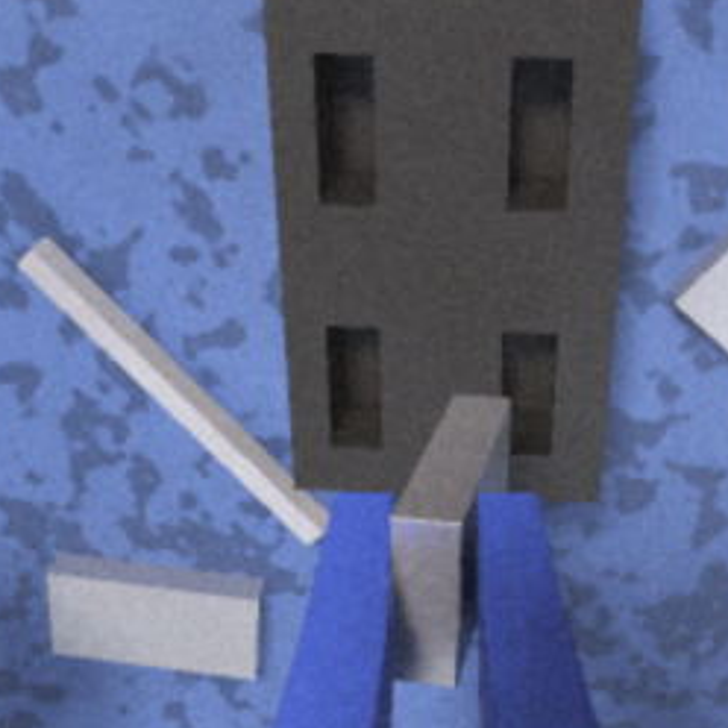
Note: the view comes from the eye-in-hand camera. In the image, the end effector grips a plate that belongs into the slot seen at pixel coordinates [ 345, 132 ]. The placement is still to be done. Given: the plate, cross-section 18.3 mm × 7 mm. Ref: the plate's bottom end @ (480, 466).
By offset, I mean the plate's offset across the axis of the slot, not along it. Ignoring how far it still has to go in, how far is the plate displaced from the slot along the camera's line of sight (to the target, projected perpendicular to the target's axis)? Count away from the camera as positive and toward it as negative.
+28.8 mm
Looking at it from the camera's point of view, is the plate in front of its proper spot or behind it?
behind
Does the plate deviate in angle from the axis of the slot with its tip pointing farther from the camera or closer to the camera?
Farther
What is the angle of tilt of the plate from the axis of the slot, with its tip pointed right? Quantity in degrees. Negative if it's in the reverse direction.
7
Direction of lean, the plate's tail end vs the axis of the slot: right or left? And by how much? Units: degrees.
Left, 7°
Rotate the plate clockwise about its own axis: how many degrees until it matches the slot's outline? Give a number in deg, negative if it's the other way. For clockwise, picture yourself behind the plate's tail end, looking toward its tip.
0
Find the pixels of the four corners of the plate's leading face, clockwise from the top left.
(454, 394), (511, 398), (504, 535), (451, 530)
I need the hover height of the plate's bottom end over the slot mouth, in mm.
23.6 mm
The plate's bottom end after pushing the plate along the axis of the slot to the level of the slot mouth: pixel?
(489, 384)
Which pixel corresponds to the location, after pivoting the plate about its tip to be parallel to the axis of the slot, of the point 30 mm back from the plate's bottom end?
(465, 603)
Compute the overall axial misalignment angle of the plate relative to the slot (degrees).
10°
